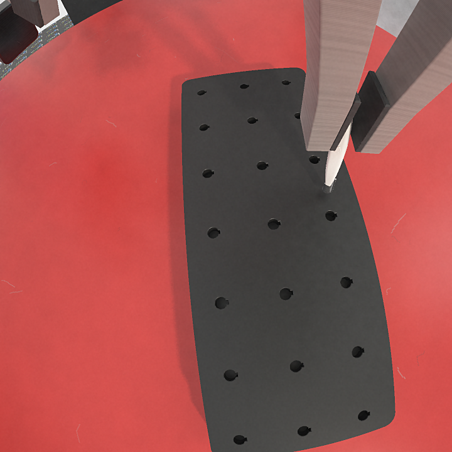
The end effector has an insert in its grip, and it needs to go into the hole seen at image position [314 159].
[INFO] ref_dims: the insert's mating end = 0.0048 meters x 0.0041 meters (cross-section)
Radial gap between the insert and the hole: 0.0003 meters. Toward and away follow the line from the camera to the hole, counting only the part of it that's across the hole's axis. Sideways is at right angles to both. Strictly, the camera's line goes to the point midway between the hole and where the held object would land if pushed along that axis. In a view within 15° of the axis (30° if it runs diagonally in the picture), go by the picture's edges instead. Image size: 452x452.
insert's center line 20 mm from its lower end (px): x=336, y=153
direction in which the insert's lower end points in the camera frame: [0.04, 0.61, 0.79]
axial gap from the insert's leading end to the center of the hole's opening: 2.9 mm
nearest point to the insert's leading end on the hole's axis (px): x=315, y=156
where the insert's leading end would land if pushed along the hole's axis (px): x=324, y=193
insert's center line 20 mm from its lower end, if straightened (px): x=338, y=165

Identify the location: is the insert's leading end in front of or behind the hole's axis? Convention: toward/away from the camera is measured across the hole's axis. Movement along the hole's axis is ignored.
in front

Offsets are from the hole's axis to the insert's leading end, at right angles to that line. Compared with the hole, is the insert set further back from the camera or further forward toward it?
Further forward

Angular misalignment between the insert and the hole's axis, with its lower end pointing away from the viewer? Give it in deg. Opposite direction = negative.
-16

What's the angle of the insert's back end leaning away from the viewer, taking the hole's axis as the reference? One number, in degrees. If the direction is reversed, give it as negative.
16

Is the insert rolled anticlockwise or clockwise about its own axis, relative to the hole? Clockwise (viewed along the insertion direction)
clockwise

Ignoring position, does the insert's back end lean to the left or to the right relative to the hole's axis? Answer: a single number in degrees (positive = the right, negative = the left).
-6
